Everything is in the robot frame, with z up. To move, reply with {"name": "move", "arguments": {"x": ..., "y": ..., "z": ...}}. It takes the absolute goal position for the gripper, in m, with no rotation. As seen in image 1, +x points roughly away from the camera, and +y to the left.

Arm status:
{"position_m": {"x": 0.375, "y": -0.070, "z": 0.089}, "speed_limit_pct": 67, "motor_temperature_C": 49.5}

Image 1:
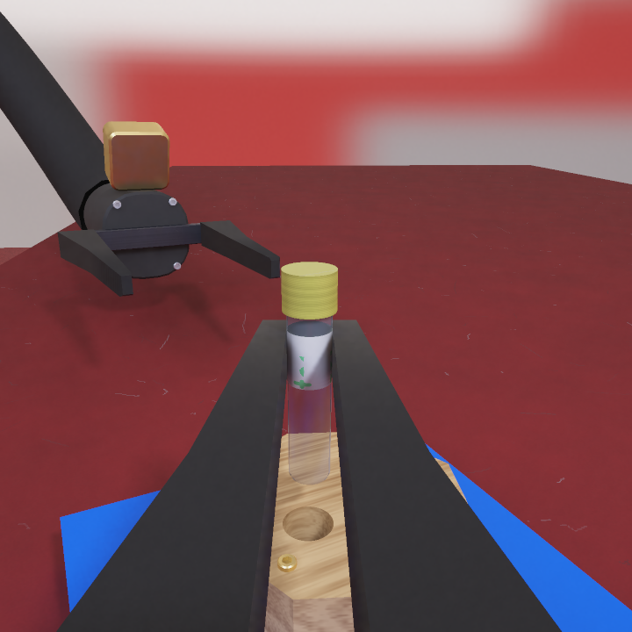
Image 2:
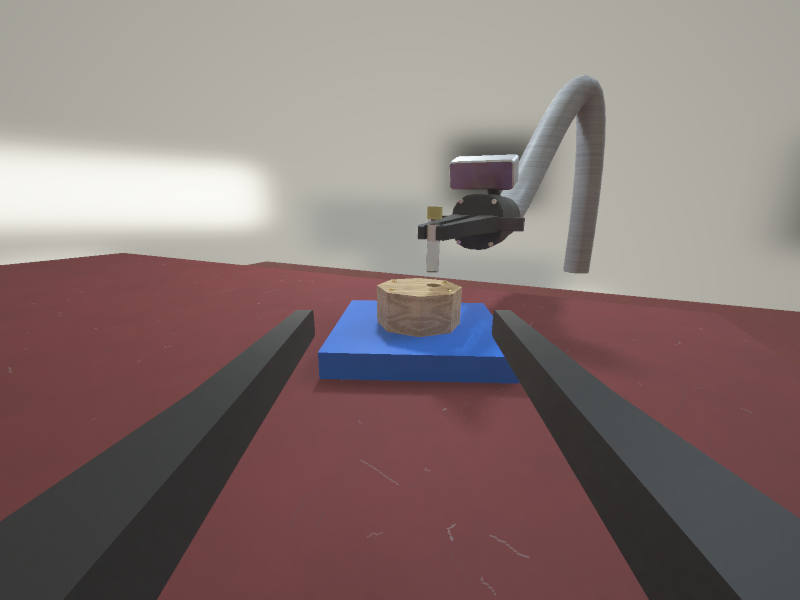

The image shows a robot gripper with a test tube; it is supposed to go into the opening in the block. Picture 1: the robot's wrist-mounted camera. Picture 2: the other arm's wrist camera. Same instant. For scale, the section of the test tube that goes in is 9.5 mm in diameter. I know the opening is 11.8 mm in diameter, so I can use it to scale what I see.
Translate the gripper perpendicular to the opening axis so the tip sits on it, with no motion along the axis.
{"name": "move", "arguments": {"x": 0.372, "y": -0.069, "z": 0.089}}

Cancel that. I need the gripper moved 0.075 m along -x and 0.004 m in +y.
{"name": "move", "arguments": {"x": 0.300, "y": -0.066, "z": 0.089}}
